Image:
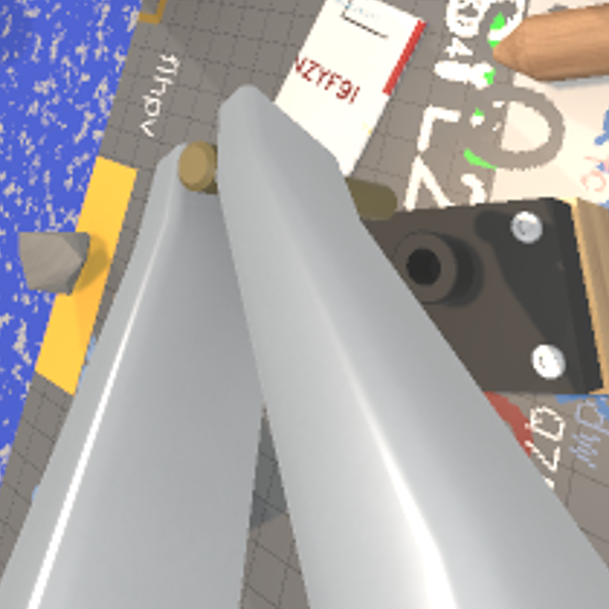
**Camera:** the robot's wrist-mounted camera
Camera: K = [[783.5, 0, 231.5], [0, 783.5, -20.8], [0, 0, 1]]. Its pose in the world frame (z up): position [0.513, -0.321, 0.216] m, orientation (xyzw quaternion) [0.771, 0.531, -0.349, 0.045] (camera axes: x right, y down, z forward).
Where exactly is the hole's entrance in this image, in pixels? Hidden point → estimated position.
(423, 266)
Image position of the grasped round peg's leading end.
(383, 202)
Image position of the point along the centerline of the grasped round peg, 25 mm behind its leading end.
(314, 189)
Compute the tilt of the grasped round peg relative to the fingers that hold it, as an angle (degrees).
52
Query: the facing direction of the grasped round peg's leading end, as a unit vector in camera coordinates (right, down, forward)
[0.59, 0.30, 0.75]
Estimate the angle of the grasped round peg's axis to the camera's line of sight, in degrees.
26
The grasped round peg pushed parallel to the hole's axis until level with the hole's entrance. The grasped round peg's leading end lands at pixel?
(432, 212)
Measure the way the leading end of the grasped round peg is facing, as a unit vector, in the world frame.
[0.00, 0.00, -1.00]
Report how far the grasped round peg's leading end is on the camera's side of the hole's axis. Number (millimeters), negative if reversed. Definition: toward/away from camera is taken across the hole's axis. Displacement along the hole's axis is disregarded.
1.3
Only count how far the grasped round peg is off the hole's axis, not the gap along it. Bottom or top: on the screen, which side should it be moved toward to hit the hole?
bottom
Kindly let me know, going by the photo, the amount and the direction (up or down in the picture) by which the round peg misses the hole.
Up, 10.8 mm
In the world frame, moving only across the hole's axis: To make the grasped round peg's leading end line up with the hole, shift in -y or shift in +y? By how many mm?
5.4 mm -y
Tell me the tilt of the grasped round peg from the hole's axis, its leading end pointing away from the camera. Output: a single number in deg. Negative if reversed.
0
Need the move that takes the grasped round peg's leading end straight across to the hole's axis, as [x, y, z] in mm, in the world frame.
[9.4, -5.4, 0.0]
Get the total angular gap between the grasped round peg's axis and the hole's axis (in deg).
0
